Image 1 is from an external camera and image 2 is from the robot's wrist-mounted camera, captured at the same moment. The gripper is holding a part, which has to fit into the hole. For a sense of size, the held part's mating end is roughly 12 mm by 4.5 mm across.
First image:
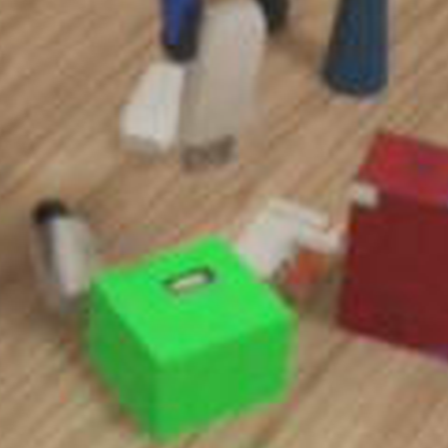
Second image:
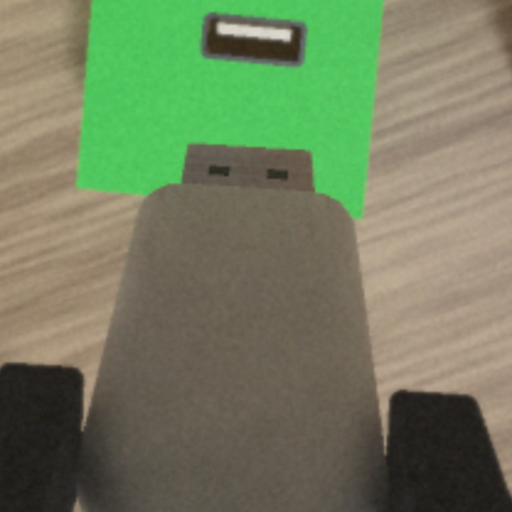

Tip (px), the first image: (205, 164)
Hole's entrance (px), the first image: (189, 280)
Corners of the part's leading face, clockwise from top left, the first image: (179, 165), (221, 150), (231, 162), (190, 177)
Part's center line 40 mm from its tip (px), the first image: (226, 37)
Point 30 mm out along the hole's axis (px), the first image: (196, 186)
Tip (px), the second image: (248, 167)
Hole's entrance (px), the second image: (253, 40)
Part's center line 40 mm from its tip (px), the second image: (232, 462)
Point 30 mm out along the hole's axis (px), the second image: (251, 105)
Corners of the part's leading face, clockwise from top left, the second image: (187, 141), (312, 149), (309, 192), (185, 184)
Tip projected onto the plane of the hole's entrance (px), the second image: (252, 65)
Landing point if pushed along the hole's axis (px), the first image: (197, 288)

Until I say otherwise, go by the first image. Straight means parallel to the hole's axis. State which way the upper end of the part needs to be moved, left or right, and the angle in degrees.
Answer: Left, 4 degrees

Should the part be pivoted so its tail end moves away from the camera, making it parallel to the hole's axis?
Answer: Yes

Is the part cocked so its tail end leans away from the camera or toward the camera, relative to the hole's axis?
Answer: Toward

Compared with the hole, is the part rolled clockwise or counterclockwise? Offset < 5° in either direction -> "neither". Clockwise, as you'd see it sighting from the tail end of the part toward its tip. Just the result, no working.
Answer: neither

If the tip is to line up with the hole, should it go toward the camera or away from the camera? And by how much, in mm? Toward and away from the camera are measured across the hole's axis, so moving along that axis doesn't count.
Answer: Away, 2.7 mm

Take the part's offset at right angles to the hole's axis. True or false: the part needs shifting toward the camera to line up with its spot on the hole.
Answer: False

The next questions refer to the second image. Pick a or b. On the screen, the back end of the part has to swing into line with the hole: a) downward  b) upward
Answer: b

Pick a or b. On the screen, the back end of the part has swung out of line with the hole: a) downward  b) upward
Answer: a
